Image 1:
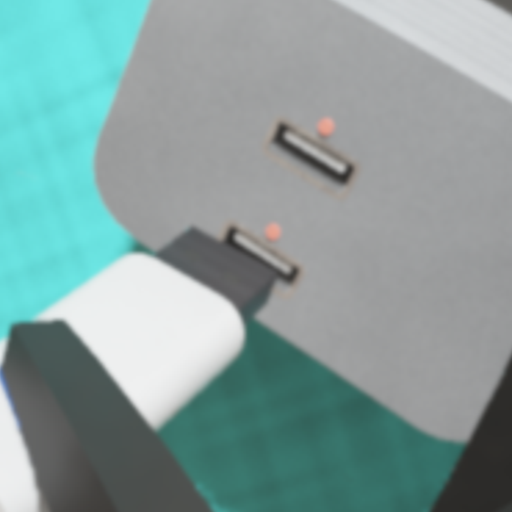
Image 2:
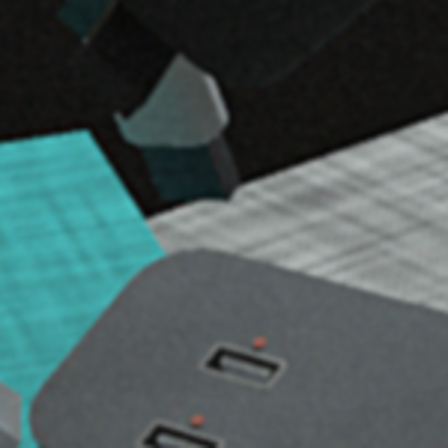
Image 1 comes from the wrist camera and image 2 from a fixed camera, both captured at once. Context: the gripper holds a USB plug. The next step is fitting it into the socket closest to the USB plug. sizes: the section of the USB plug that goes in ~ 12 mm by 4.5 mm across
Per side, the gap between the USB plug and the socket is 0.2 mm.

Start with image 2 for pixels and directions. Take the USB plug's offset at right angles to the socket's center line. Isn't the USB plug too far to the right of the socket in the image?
Yes

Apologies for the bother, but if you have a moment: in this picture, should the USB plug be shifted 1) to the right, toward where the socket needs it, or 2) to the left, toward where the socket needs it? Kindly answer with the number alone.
2

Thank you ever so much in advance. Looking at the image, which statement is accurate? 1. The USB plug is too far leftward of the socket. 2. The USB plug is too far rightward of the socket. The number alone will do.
2

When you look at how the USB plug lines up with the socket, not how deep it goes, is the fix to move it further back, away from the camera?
No

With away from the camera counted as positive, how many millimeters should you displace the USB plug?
-1.2 mm

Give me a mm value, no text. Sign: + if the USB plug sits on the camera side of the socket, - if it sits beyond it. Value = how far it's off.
-1.2

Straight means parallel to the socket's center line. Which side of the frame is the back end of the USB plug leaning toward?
Left

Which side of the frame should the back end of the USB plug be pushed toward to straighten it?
Right

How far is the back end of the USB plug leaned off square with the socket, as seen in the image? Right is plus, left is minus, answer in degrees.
-3°

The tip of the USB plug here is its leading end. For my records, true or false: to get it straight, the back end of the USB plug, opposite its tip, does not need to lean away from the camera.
True

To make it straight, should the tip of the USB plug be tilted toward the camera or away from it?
The tip should be tilted 5° away from the camera.

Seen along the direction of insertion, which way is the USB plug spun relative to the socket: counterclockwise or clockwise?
It's spun counterclockwise.

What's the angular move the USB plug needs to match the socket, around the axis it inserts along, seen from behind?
9 degrees clockwise
